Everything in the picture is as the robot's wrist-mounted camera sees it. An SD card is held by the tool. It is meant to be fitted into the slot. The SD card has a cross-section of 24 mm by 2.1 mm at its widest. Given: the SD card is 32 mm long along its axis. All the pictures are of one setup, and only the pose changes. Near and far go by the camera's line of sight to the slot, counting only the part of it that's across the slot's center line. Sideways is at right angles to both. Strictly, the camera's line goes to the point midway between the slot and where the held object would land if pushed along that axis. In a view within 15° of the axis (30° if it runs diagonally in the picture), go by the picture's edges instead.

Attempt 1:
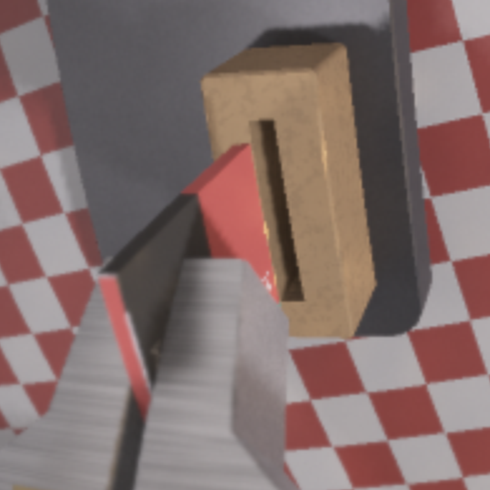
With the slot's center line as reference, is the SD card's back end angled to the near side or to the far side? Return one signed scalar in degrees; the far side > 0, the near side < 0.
0.0

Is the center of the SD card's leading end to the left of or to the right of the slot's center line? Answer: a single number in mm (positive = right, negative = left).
0.0

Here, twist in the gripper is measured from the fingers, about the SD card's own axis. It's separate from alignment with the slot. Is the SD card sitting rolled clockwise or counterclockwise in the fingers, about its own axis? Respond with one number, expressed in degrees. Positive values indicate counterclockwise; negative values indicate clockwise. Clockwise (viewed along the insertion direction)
0.0

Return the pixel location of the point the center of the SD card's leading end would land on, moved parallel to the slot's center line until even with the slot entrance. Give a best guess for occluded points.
(276, 214)

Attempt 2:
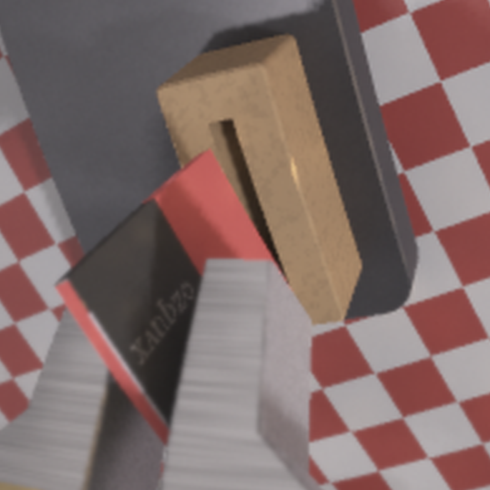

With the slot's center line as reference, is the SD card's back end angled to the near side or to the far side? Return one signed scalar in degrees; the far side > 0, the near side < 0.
-0.5

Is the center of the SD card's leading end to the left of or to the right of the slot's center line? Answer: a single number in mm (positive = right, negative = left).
2.0

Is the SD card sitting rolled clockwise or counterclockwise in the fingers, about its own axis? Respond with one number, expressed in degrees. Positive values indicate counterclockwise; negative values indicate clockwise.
21.2

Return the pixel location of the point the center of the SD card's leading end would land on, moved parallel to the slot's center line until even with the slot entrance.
(269, 209)

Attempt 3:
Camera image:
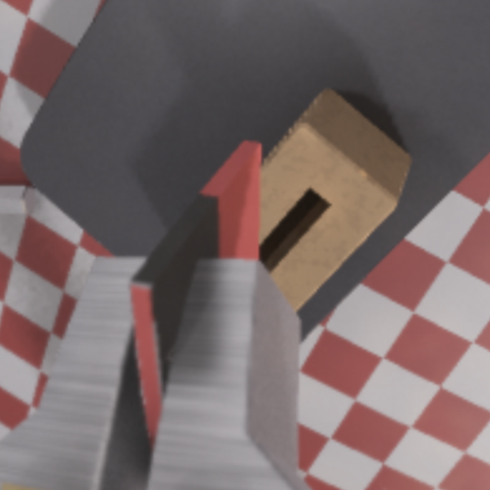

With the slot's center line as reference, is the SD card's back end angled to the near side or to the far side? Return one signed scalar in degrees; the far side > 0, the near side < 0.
0.0

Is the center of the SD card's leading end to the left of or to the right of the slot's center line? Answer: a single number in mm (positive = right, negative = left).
-3.0

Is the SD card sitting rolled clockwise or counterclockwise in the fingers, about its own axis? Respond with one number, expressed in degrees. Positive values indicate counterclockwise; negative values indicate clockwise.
-11.6

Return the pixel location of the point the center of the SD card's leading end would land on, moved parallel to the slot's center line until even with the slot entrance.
(261, 218)

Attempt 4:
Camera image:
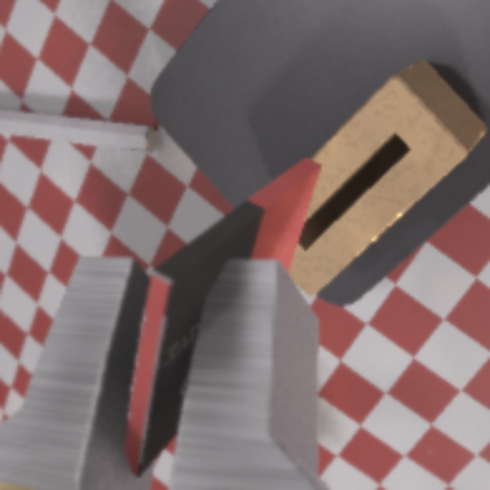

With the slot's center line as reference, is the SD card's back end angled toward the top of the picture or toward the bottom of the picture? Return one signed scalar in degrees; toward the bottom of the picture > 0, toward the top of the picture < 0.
0.2

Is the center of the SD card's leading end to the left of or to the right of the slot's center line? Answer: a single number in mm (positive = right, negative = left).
2.6

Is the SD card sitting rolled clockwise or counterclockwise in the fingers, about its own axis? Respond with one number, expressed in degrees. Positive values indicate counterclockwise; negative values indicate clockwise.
-25.0

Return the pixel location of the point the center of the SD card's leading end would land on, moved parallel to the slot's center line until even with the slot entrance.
(362, 179)
